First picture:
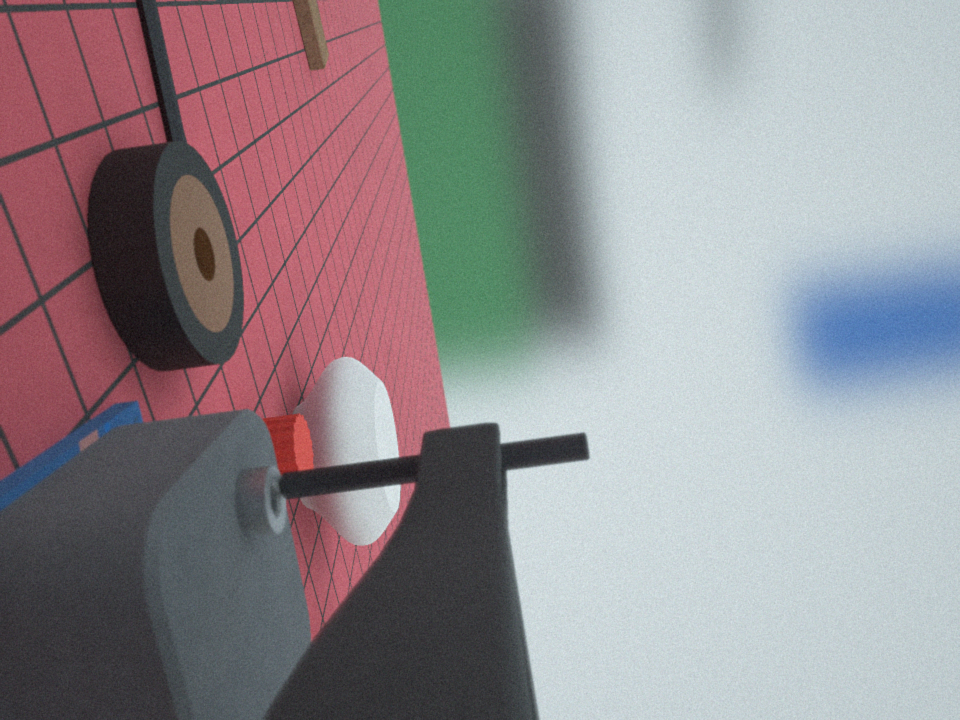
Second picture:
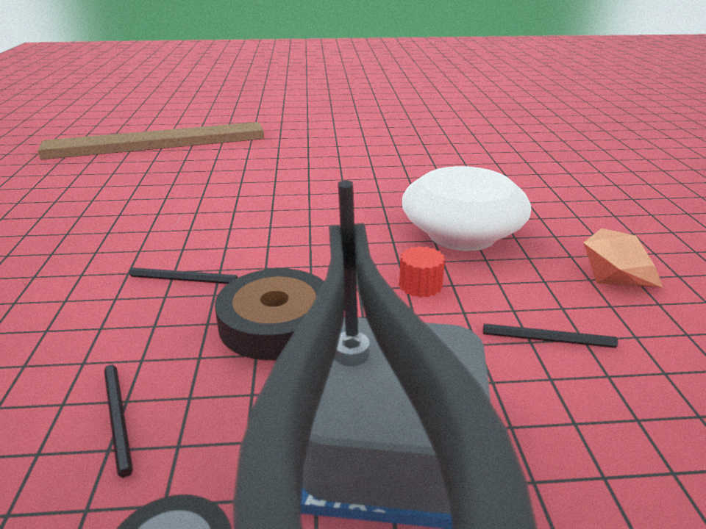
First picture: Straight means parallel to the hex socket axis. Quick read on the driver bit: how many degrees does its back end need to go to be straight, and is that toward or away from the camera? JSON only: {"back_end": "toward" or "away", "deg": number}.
{"back_end": "away", "deg": 4}

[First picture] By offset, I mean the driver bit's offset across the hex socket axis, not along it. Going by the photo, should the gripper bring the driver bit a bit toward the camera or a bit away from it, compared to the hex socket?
A bit toward the camera, 3.9 mm.

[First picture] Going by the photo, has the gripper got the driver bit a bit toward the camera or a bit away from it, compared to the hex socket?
A bit away from the camera, 3.9 mm.

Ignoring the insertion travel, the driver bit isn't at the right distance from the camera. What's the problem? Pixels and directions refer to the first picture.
It's too far from the camera.

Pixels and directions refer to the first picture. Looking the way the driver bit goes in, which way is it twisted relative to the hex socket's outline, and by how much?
Counterclockwise, 11°

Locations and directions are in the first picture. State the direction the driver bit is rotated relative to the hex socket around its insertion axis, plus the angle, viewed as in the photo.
counterclockwise, 11°

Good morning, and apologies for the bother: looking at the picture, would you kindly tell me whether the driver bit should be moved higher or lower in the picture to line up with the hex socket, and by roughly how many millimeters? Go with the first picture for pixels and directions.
Lower, by 1.9 mm

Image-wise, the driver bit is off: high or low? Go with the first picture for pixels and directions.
High
